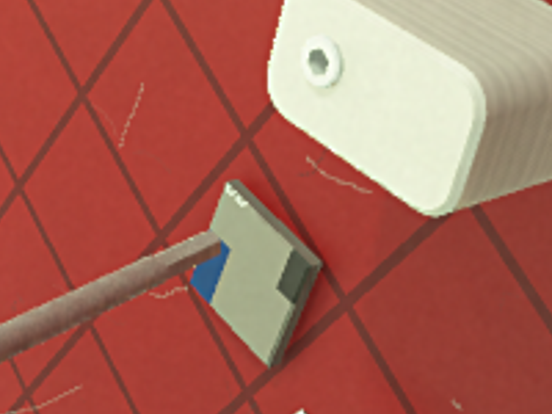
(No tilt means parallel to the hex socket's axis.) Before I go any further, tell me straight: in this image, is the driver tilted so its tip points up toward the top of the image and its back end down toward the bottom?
Yes

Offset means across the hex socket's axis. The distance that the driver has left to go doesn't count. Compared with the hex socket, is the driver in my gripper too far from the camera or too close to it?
It's too close to the camera.

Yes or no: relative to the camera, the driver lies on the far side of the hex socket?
No

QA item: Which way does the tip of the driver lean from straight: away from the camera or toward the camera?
The tip leans 6° away from the camera.

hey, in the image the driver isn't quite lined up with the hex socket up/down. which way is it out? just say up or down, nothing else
down
